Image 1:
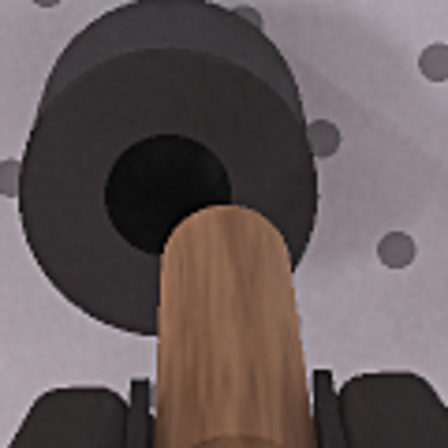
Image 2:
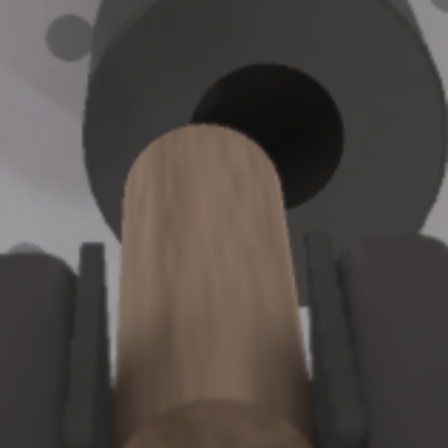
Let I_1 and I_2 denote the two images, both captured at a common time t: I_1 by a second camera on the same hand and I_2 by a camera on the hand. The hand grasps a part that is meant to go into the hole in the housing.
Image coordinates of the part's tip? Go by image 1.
[225, 267]
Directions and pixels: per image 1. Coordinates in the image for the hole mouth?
[168, 196]
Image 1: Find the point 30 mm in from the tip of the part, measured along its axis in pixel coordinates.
[233, 432]
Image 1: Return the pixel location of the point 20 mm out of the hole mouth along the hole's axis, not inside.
[164, 277]
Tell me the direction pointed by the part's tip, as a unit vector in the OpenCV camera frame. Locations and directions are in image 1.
[-0.01, -0.22, 0.97]
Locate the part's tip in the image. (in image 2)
[202, 200]
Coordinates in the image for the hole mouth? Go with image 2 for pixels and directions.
[266, 138]
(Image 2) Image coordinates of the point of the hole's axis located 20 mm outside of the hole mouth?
[280, 238]
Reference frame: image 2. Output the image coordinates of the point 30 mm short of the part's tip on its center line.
[212, 399]
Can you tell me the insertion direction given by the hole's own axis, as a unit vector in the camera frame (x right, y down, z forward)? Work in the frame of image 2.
[-0.01, -0.18, 0.98]
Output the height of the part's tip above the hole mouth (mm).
15 mm
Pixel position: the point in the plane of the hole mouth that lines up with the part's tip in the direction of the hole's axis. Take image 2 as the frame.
[199, 126]
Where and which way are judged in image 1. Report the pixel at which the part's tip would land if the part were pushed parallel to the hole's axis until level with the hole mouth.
[223, 205]
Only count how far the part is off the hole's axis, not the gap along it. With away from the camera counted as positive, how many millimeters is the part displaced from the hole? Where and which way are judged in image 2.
-1 mm
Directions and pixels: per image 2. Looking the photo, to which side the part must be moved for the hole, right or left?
Right
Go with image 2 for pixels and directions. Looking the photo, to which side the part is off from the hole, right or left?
Left
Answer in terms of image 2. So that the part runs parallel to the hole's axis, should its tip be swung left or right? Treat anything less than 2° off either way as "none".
none
